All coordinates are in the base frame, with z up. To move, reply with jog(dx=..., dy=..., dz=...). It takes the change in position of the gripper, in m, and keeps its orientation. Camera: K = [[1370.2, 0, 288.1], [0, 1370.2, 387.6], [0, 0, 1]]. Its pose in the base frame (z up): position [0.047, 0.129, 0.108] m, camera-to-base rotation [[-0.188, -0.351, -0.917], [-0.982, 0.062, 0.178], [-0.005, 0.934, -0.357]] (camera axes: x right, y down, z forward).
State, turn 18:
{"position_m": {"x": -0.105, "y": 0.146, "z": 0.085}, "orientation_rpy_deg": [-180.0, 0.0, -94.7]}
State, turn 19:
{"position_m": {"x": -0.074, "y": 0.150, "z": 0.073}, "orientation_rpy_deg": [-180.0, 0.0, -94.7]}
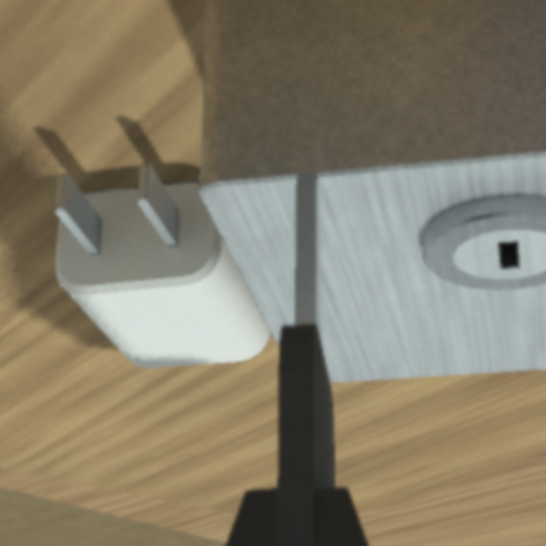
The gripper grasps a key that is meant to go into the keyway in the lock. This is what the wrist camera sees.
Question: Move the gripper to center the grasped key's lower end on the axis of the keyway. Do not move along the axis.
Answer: jog(dx=-0.022, dy=-0.020, dz=0.000)
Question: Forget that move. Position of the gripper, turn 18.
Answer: {"x": -0.105, "y": 0.146, "z": 0.085}
